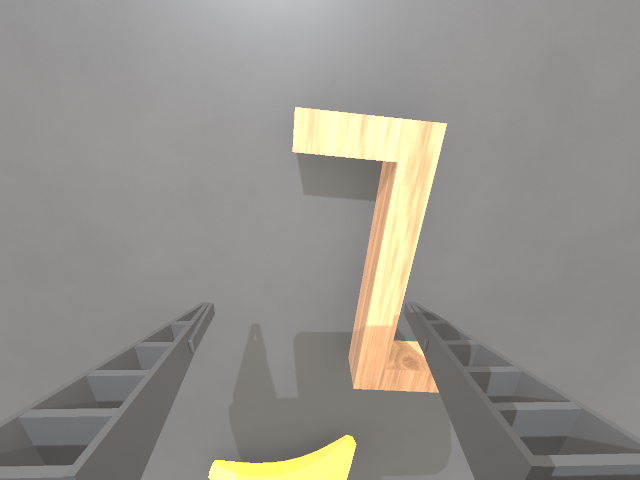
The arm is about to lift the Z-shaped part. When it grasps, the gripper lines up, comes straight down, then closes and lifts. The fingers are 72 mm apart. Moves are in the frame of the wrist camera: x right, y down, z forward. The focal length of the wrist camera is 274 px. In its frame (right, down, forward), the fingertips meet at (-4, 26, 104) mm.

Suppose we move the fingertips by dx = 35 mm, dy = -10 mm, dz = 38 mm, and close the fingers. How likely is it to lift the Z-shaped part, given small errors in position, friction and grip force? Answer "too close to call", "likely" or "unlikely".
likely
